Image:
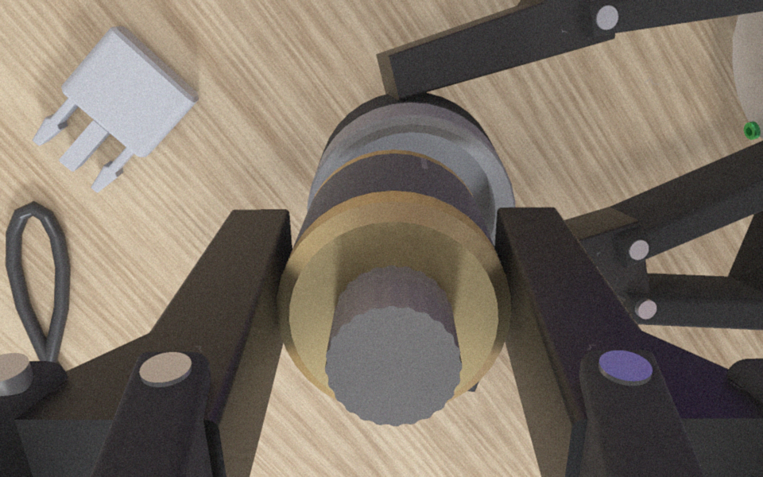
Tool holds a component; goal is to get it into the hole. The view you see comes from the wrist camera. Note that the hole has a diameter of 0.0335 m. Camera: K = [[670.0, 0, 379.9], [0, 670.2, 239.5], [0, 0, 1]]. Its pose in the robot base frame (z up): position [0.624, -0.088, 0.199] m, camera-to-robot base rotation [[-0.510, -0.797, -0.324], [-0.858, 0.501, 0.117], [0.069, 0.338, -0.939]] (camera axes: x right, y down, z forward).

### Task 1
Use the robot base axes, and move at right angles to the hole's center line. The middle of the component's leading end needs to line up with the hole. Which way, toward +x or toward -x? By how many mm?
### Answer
-x, 2.9 mm

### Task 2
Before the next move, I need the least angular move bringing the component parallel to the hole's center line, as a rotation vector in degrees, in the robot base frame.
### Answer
[-2, -3, 0]

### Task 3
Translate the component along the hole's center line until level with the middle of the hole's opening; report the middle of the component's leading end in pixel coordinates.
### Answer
(393, 212)

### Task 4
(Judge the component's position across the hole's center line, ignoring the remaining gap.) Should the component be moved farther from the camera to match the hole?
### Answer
Yes

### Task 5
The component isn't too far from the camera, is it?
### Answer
No, it isn't.

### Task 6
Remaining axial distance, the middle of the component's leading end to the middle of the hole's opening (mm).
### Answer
10.3 mm

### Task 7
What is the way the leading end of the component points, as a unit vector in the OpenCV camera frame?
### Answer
[0.02, -0.34, 0.94]

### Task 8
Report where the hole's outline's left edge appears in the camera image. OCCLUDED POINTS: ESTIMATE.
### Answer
(325, 222)

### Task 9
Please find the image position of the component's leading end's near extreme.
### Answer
(390, 158)

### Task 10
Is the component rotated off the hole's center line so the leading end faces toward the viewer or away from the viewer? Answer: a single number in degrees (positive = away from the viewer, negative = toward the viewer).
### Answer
3

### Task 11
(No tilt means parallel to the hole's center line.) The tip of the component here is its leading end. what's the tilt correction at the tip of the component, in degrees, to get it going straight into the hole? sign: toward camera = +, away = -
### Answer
+3°

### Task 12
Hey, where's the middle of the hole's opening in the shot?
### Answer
(411, 219)

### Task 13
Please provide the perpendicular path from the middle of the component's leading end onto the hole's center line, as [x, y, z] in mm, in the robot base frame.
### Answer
[-2.9, -2.3, 0.2]

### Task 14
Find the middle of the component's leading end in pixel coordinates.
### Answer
(393, 232)

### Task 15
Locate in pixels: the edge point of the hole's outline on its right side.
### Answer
(496, 215)

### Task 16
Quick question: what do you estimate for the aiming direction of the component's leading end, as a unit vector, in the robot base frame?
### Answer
[-0.05, -0.08, -1.00]

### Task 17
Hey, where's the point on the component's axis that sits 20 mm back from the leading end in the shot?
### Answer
(393, 276)
